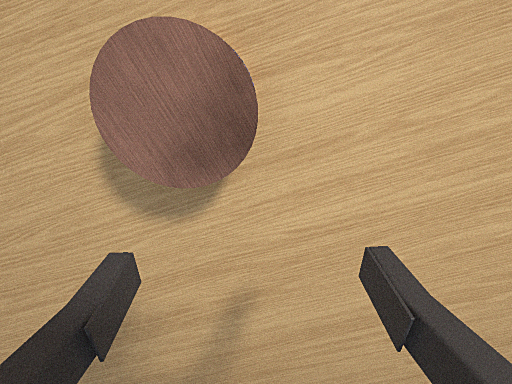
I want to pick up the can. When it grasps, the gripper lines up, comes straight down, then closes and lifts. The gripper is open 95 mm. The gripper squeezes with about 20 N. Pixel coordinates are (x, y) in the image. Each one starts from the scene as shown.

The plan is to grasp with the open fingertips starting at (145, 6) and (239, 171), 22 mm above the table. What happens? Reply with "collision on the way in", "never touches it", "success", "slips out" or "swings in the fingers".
success

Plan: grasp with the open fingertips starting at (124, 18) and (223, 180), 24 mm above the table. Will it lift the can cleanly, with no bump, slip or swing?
Yes

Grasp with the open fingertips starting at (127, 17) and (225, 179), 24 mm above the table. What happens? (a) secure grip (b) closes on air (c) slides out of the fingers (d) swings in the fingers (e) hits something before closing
a

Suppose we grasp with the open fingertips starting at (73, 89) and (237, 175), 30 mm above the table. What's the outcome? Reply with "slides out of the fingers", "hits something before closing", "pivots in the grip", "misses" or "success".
success

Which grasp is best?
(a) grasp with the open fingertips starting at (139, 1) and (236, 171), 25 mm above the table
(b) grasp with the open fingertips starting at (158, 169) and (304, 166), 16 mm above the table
(a)

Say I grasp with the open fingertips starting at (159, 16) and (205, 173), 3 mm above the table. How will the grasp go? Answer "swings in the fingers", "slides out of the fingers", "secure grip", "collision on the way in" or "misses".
secure grip
